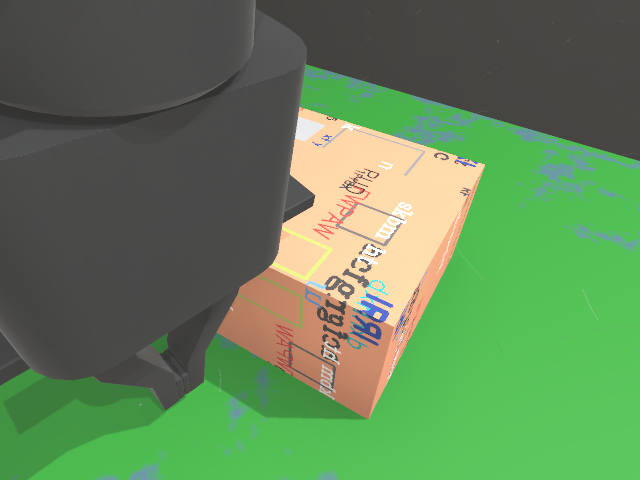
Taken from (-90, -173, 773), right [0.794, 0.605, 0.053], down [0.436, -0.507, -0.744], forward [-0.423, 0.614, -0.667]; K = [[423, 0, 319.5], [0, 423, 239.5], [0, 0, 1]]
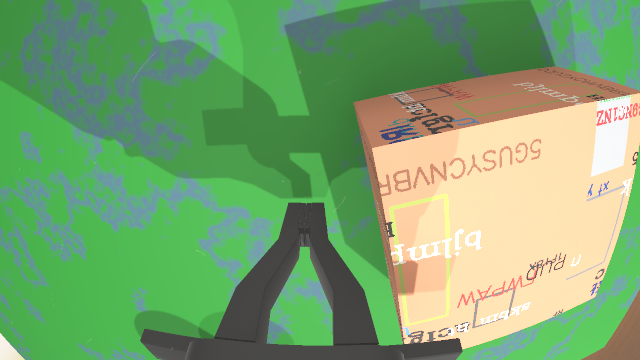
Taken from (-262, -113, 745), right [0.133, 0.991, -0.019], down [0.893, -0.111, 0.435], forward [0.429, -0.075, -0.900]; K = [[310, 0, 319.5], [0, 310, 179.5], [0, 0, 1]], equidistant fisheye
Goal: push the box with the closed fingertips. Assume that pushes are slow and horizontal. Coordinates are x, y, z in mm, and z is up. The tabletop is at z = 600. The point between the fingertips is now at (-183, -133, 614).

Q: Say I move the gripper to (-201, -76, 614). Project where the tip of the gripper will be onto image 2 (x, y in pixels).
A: (420, 166)

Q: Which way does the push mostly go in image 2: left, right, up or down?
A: right

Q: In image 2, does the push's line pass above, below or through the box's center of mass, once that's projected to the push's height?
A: Above it

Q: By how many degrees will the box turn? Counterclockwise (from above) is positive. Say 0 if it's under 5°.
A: -13

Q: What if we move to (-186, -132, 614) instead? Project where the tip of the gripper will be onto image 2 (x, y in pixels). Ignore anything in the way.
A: (307, 207)

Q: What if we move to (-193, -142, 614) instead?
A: (284, 195)

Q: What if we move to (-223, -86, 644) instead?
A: (416, 144)

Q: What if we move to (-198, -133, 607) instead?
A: (302, 178)

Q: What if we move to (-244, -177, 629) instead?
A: (178, 114)

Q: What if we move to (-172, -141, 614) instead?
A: (294, 231)
